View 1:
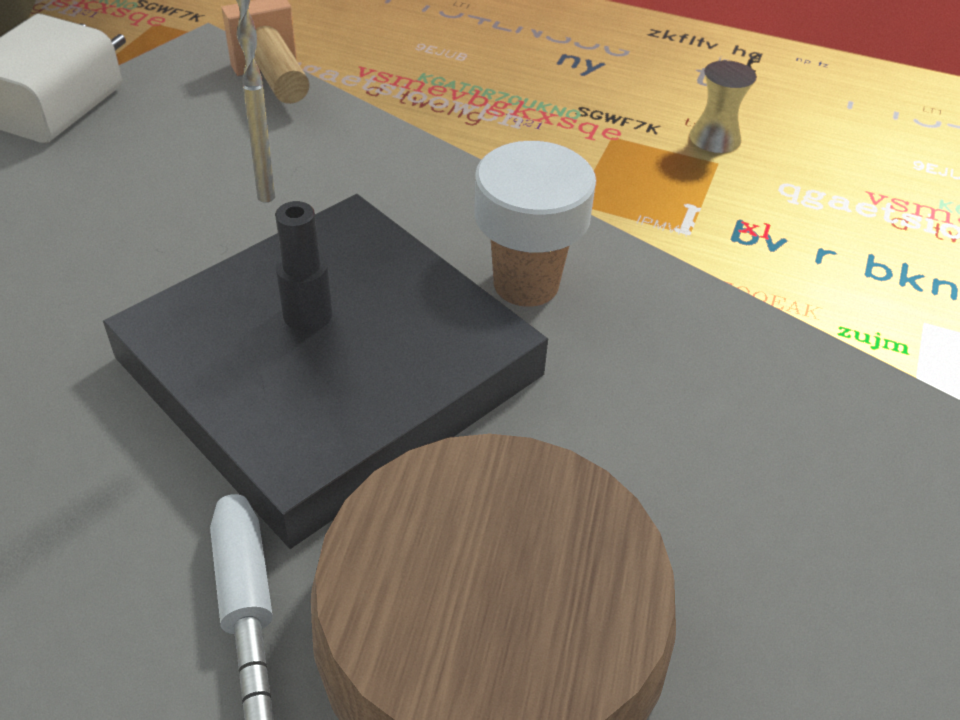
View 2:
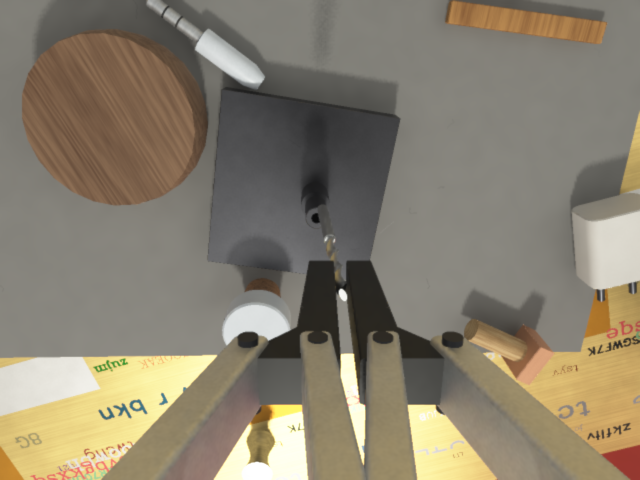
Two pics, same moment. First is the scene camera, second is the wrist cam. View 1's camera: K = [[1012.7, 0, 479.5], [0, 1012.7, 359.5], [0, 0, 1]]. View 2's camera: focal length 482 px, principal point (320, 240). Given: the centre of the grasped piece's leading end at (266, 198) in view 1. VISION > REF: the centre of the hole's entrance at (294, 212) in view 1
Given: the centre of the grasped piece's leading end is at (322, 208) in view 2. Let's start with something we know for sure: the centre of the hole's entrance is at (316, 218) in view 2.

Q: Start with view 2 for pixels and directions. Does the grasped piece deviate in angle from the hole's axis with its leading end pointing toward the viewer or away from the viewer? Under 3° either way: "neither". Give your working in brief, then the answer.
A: If it were straight, the grasped piece would be seen about 18° from end-on
It's seen about 23° from end-on
Its tail end leans 23 - 18 = 5° away from the viewer, so its leading end points toward the viewer
So: Toward

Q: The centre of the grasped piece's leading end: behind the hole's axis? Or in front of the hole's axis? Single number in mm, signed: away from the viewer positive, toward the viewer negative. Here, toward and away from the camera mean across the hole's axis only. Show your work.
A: View 2: leading end at (322, 208), hole at (316, 218)
View 1: leading end at (266, 198), hole at (294, 212)
Let g be the gap along the axis, d the offset away from view 2's camera, and s the offset to the right in view 2
s ≈ 3.0 mm
In view 2 it looks -3.9 mm out along the axis: 0.32 g + 0.95 d - 0.02 s = -3.9
In view 1 it looks 4.2 mm out along the axis: 0.79 g + 0.44 d + 0.43 s = 4.2
Solving: g = 7.3 mm, d = -6.5 mm
So: -6.5

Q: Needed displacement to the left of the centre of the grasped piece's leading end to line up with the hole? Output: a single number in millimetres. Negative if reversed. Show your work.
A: Leading end at (322, 208), hole at (316, 218)
Gap along the axis ≈ 7.3 mm
Pushed straight in, it lands at (321, 204)
Its miss has a component of 6.6 px to the right
Scale that way ≈ 2.16 px/mm
Offset = 6.6 / 2.16 = 3.1 mm
So: 3.1

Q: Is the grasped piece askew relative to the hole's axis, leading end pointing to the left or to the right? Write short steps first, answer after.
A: Leading end at (322, 208)
50 mm back along its center line: (335, 262)
If it were straight, that would be at (327, 252)
The difference has a component of 6.3 px to the right
At about 2.85 px/mm, that's 6.3 / 2.85 = 2.2 mm
Its tail end leans asin(2.2 / 50) = 3° that way, so its leading end points to the left
So: Left
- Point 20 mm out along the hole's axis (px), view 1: (286, 150)
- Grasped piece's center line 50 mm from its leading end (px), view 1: (244, 12)
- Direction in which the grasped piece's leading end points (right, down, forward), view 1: [-0.04, 0.75, 0.66]
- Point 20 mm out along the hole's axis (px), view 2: (317, 233)
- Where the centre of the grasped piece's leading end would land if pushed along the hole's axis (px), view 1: (269, 220)
